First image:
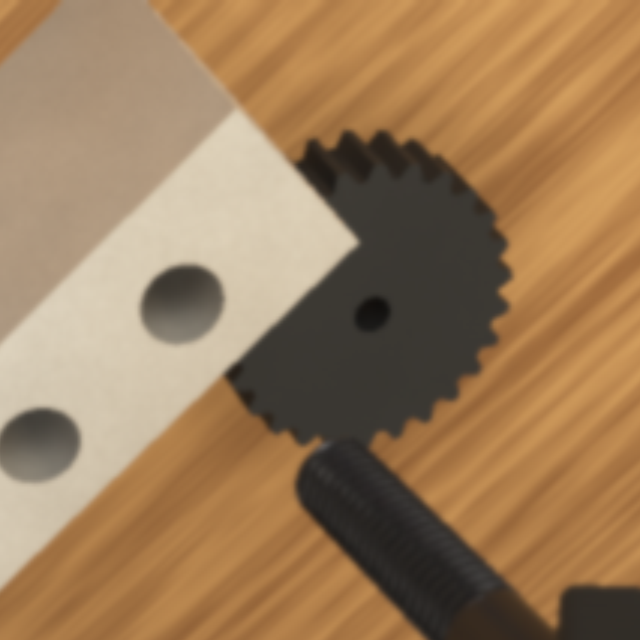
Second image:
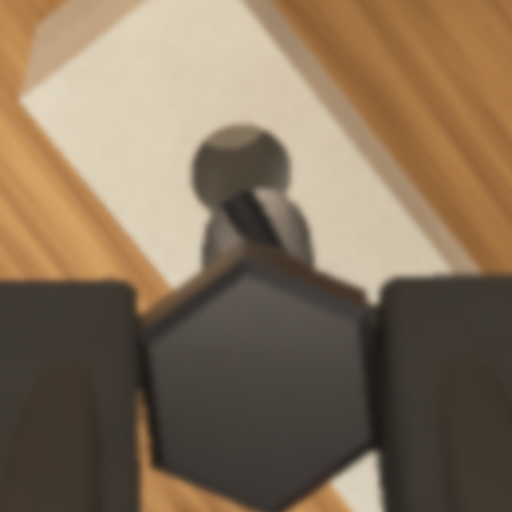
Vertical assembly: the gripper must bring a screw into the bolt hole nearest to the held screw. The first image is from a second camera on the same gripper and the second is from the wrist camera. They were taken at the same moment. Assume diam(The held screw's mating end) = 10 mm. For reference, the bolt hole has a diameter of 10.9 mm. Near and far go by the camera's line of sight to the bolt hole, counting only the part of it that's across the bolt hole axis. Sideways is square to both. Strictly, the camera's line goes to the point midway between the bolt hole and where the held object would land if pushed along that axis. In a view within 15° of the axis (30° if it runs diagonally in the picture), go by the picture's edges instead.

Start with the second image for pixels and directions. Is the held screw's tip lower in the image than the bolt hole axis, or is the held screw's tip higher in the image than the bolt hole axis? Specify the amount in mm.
3.0 mm higher

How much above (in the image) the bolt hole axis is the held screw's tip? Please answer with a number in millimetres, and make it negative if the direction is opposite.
3.0
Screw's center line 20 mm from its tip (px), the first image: x=424, y=569
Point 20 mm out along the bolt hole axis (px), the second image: x=250, y=218

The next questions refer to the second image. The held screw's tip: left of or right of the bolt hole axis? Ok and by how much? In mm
0.4 mm left
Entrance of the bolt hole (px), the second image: x=241, y=173
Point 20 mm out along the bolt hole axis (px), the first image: x=240, y=388
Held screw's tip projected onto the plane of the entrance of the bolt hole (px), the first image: x=205, y=297
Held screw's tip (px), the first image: x=332, y=475
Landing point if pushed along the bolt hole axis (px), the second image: x=238, y=146
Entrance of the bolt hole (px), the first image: x=182, y=304
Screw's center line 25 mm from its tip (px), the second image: x=258, y=290
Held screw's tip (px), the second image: x=257, y=241
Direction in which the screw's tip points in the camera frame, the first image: [-0.52, -0.57, 0.64]

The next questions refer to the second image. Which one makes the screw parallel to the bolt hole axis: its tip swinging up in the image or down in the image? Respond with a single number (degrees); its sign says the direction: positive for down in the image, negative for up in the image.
-5

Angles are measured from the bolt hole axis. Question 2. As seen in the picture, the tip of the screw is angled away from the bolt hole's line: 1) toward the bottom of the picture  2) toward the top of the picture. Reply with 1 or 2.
1
